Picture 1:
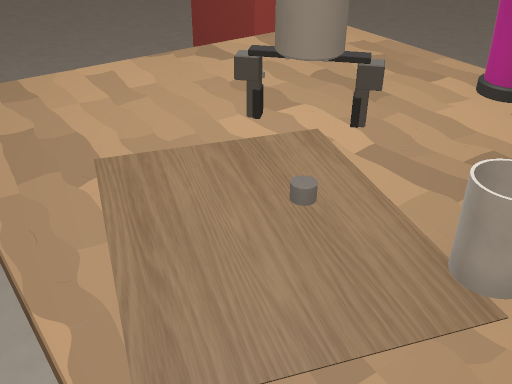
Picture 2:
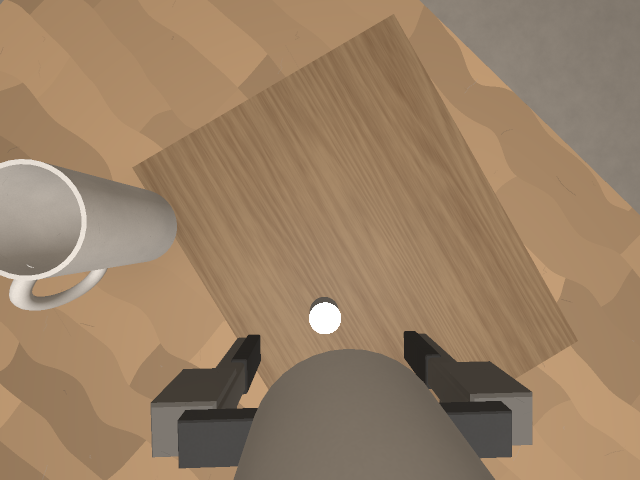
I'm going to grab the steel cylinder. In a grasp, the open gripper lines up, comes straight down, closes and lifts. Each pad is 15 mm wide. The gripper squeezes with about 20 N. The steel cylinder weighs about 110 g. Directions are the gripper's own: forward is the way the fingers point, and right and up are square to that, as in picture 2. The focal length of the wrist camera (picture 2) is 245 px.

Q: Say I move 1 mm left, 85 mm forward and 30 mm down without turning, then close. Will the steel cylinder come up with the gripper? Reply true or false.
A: false

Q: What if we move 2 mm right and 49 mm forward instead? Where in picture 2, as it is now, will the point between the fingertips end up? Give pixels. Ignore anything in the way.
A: [330, 318]

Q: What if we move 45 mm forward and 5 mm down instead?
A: [328, 326]

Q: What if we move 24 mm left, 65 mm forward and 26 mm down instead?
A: [299, 342]

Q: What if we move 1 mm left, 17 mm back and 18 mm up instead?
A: [332, 328]
